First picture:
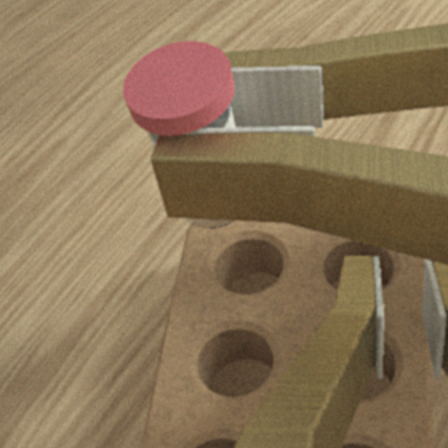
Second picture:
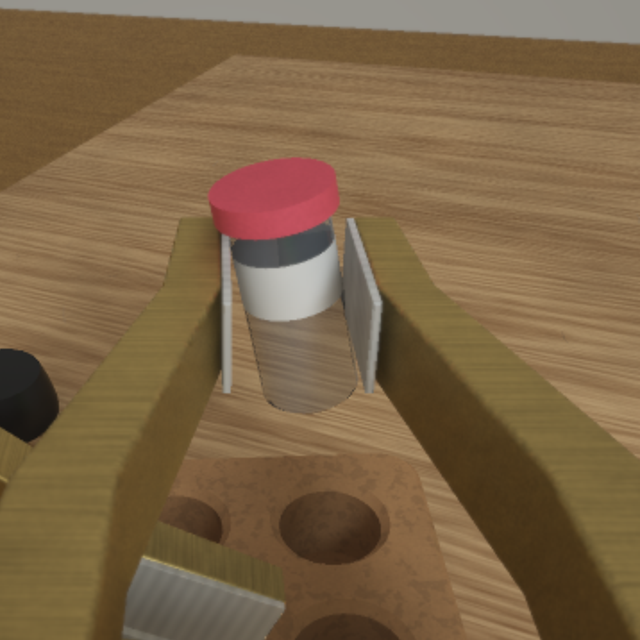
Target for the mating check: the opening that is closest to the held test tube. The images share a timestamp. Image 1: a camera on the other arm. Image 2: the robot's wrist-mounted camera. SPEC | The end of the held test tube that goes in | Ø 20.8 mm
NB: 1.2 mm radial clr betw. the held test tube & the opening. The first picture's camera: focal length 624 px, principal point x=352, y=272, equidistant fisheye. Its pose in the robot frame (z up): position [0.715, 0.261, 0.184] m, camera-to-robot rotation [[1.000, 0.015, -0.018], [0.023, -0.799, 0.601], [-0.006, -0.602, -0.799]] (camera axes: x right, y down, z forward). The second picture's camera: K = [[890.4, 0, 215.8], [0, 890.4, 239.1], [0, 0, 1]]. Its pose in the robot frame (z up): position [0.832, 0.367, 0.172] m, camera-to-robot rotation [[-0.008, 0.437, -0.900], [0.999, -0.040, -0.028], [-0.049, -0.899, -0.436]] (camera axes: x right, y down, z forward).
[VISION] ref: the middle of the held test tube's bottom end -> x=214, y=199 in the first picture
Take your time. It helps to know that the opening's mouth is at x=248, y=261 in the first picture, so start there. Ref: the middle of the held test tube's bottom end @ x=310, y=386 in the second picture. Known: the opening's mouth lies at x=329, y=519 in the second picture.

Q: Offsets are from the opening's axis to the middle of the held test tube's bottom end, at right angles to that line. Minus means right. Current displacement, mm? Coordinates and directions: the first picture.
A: 6 mm
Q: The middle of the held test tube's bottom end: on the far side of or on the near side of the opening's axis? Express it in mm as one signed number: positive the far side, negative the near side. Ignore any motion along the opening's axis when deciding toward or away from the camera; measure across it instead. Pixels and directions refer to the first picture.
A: -2
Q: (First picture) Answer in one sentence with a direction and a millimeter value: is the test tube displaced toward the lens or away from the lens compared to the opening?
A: It is displaced 2 mm toward the lens.
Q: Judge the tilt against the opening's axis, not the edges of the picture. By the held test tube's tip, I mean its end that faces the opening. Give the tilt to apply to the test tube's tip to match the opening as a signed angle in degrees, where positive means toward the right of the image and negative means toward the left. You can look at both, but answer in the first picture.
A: -2.6°
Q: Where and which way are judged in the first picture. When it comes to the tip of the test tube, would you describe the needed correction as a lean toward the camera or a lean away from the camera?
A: Toward
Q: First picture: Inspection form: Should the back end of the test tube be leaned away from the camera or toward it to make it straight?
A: The back end should be leaned 8.6° away from the camera.
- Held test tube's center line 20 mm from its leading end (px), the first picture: x=200, y=155
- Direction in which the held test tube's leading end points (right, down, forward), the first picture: [0.00, 0.47, 0.88]
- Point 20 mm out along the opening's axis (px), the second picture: x=330, y=449
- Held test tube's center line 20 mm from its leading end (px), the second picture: x=295, y=308
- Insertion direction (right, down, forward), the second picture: [0.05, 0.90, 0.44]
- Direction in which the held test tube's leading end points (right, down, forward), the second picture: [0.20, 0.88, 0.43]
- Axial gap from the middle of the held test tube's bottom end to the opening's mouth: 34 mm
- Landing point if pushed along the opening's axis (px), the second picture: x=311, y=505
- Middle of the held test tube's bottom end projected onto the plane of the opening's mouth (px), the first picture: x=232, y=271
